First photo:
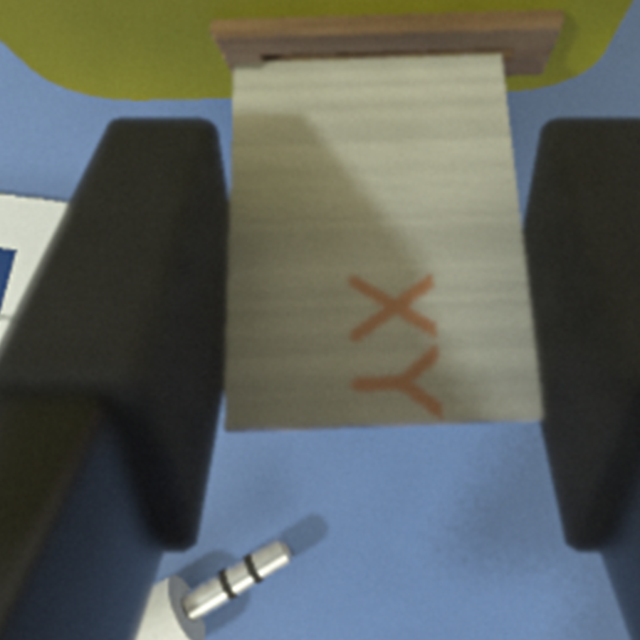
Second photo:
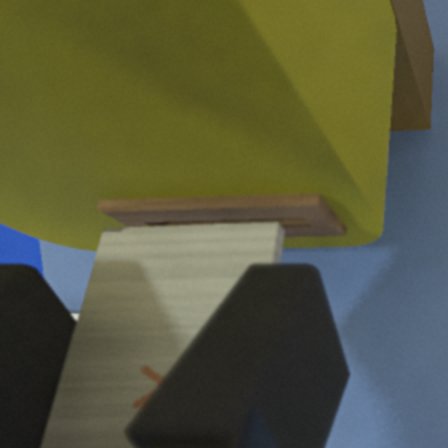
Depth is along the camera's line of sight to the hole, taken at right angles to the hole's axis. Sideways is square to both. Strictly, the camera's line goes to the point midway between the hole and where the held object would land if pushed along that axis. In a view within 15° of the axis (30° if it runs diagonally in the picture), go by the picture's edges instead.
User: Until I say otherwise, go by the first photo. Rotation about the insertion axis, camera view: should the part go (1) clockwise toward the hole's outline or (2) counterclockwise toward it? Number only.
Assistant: 2
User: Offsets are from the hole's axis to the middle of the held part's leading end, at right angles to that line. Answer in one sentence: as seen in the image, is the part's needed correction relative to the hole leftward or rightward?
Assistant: Its needed correction is rightward.
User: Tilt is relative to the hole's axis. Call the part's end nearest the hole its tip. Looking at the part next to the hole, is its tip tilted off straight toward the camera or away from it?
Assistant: Its tip is tilted off away from the camera.
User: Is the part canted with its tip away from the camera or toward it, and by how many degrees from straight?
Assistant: Tip away from the camera, 5°
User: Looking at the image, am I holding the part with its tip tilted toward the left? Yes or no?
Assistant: Yes
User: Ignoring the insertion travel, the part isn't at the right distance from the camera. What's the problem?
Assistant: It's too close to the camera.
